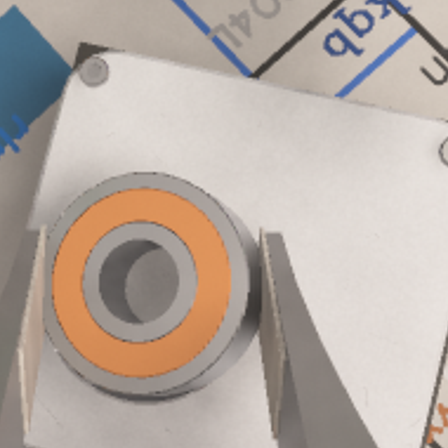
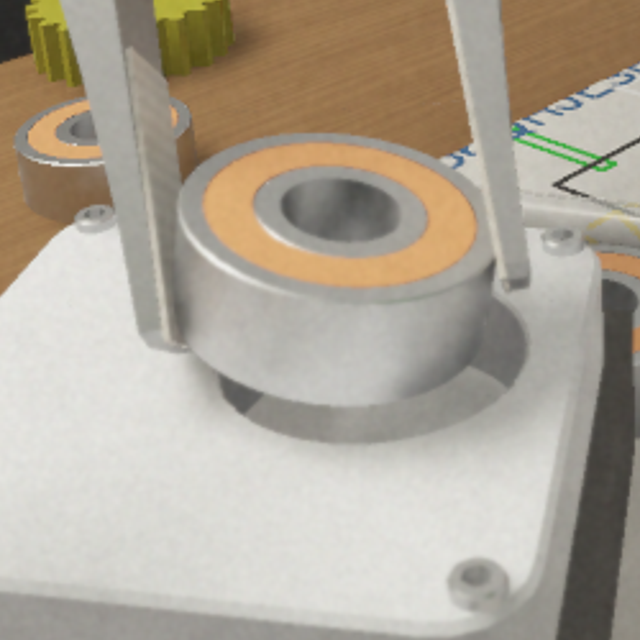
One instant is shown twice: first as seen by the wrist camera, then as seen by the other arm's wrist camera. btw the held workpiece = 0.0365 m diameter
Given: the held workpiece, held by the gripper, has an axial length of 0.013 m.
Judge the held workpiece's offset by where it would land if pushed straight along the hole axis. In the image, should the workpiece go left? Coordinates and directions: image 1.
Yes
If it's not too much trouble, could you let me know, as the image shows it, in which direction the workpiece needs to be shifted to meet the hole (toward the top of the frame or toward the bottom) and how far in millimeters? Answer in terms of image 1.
Toward the bottom of the frame, 2 mm
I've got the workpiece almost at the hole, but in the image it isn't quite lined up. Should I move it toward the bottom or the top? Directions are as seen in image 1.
bottom
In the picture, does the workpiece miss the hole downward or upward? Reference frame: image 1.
It misses upward in the picture.
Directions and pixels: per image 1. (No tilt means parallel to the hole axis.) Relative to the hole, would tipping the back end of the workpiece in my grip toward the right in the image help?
Yes
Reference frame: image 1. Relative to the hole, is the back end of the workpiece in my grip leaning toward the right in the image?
No
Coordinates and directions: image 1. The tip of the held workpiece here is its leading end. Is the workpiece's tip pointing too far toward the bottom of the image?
Yes
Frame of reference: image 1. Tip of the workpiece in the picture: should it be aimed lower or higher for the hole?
higher
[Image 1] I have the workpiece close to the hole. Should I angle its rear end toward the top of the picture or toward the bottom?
Bottom
